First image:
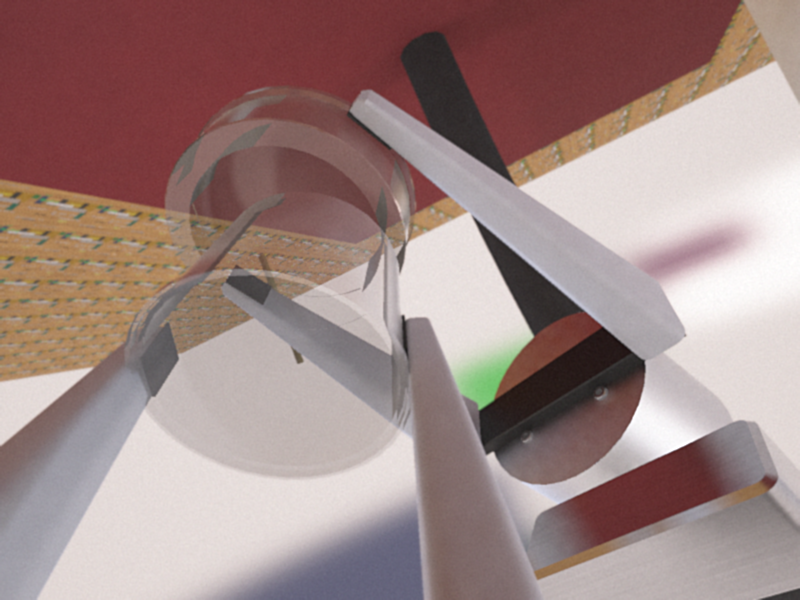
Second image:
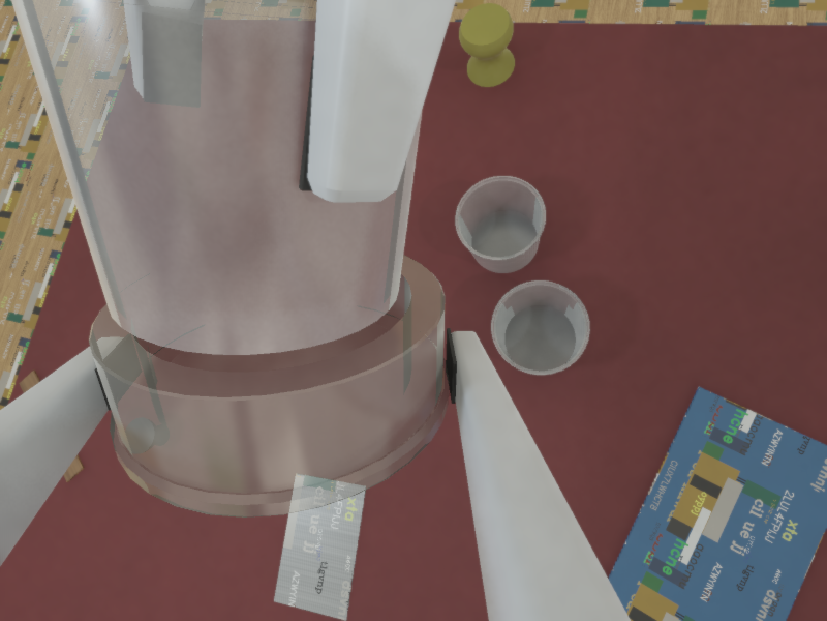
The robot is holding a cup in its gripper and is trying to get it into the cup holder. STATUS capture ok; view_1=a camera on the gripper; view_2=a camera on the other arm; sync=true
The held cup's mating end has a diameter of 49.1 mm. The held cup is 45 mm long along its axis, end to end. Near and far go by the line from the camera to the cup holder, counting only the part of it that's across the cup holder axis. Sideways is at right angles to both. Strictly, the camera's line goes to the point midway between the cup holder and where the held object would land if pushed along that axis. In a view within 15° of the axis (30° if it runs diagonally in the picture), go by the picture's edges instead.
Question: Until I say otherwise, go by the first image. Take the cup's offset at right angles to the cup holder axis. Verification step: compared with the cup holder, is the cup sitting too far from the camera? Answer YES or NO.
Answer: YES
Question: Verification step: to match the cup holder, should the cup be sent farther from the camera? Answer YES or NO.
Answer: NO
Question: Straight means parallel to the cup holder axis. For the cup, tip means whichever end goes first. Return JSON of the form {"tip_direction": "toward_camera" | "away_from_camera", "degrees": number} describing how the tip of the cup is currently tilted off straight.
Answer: {"tip_direction": "away_from_camera", "degrees": 4}
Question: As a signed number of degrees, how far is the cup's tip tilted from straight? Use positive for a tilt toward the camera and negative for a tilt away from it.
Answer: -4°
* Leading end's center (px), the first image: (311, 275)
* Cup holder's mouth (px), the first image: (285, 240)
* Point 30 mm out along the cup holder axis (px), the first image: (253, 306)
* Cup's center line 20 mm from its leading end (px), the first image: (296, 318)
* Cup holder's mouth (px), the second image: (278, 295)
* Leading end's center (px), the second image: (262, 282)
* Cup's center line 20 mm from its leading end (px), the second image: (254, 170)
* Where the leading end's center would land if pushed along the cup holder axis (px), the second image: (268, 320)
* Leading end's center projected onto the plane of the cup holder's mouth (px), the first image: (316, 259)
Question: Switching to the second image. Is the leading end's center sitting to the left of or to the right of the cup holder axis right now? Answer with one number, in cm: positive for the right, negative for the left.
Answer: -0.3
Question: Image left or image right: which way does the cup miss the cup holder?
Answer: Image left
